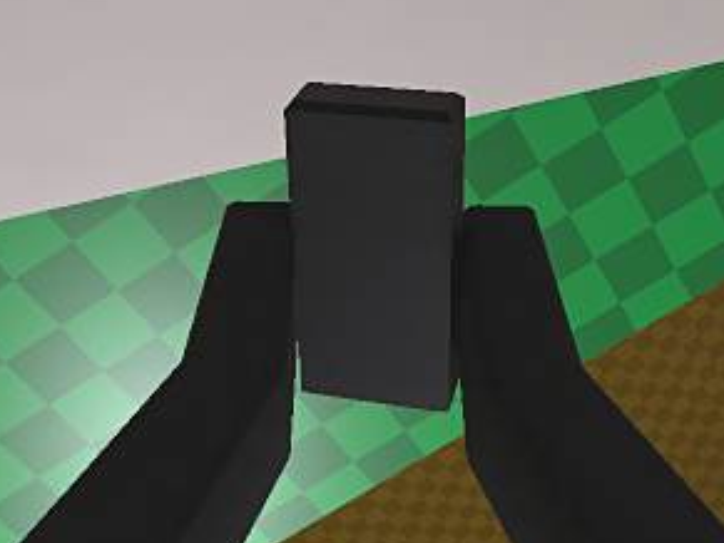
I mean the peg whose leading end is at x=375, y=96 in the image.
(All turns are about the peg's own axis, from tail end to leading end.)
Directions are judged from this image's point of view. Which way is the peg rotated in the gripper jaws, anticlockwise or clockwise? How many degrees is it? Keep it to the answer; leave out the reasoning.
Clockwise, 15°

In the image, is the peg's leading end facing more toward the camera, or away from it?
Toward

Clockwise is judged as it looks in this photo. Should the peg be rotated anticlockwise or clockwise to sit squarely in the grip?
Anticlockwise
